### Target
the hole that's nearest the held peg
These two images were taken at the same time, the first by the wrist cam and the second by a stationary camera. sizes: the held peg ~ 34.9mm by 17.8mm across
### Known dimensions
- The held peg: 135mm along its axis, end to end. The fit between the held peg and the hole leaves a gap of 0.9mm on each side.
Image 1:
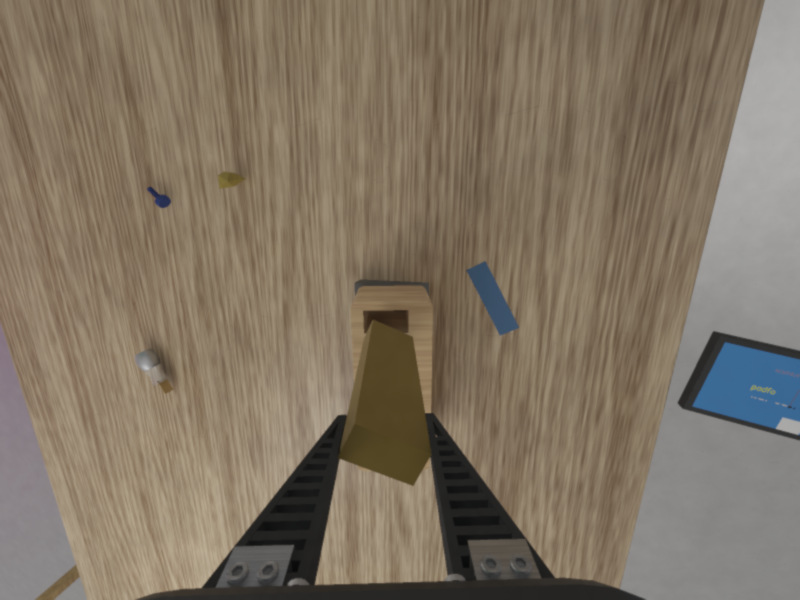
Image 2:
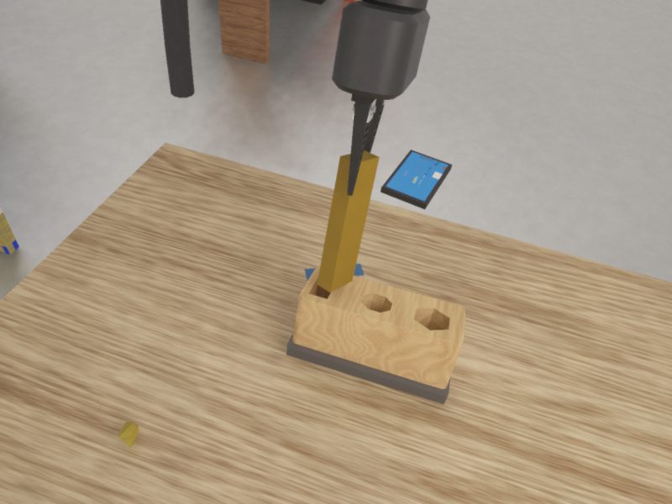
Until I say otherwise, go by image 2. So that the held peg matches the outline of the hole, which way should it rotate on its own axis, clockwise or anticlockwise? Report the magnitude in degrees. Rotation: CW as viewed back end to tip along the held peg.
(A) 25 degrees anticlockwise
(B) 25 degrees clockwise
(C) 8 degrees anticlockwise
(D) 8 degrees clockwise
A
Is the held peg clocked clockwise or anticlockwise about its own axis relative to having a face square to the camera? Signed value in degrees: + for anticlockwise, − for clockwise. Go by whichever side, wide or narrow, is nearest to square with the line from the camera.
-34
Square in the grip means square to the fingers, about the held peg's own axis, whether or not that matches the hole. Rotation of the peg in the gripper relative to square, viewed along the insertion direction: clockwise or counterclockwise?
Clockwise
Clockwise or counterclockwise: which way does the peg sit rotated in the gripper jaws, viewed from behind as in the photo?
Clockwise
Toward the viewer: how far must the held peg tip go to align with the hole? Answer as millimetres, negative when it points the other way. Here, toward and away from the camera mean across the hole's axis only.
0.0
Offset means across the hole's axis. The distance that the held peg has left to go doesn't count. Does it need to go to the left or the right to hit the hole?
left
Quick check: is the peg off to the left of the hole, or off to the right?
It's off to the right.
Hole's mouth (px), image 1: [386, 321]
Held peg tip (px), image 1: [388, 337]
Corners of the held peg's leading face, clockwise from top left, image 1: [372, 319], [412, 336], [403, 355], [363, 338]
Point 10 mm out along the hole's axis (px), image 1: [385, 325]
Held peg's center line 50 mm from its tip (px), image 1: [387, 365]
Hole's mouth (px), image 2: [323, 287]
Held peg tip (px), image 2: [334, 282]
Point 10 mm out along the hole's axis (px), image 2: [324, 278]
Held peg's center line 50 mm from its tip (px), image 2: [343, 239]
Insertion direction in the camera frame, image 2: [-0.17, 0.86, 0.49]
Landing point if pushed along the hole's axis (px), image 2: [333, 289]
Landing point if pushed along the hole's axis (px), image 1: [388, 334]
